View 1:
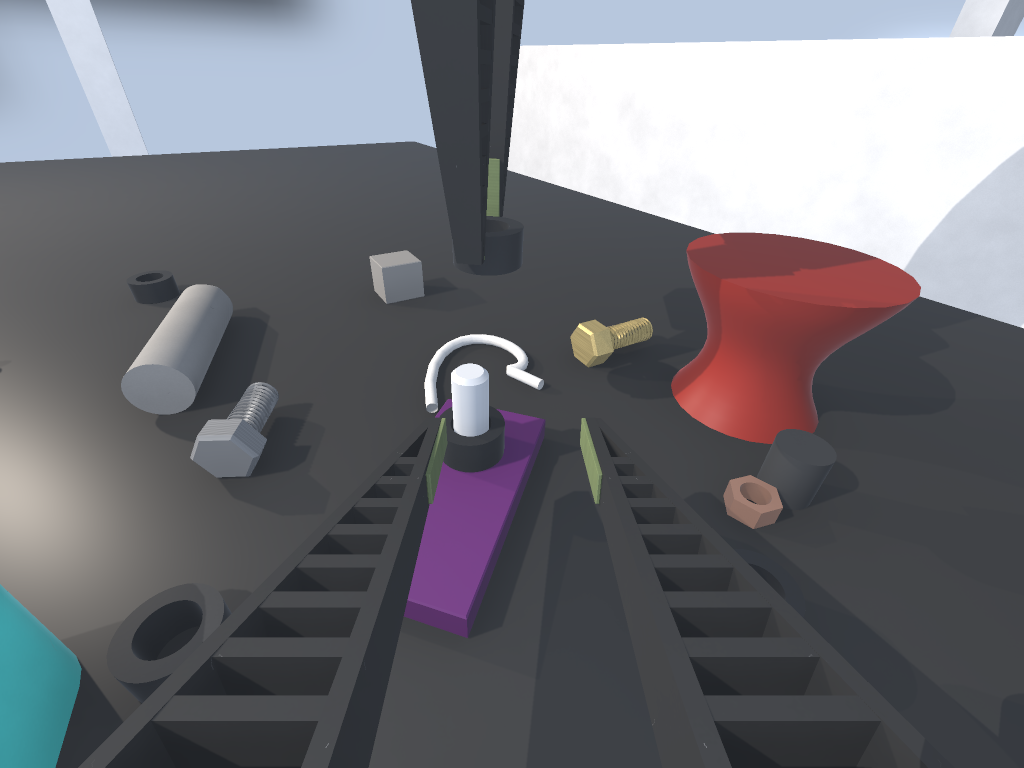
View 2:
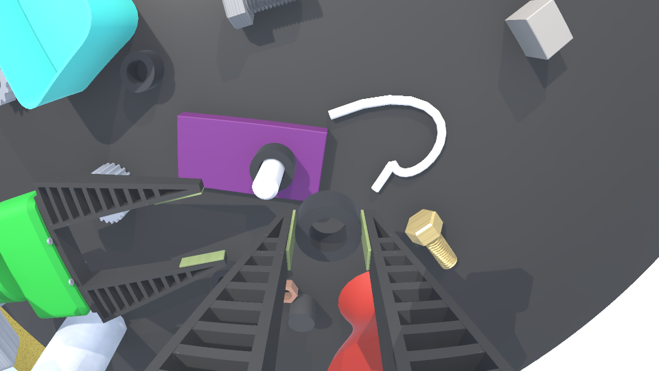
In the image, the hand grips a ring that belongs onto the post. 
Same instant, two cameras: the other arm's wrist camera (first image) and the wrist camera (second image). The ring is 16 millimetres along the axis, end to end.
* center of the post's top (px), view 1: [469, 371]
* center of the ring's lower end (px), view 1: [487, 262]
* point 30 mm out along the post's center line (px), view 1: [467, 302]
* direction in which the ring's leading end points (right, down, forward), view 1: [-0.03, 0.82, 0.57]
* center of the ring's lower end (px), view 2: [328, 217]
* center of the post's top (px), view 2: [264, 189]
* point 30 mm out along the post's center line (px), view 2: [254, 215]
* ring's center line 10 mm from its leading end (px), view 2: [328, 228]
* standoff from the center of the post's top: 0.0321 m
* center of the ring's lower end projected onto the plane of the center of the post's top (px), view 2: [328, 189]
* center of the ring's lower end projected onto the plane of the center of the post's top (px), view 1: [487, 329]
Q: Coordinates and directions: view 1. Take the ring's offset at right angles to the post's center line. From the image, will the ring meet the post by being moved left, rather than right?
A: Yes
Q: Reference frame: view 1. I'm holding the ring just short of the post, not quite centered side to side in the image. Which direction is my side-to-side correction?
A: Leftward.
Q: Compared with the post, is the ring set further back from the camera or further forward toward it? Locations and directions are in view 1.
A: Further back
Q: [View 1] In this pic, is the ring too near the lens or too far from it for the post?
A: Too far
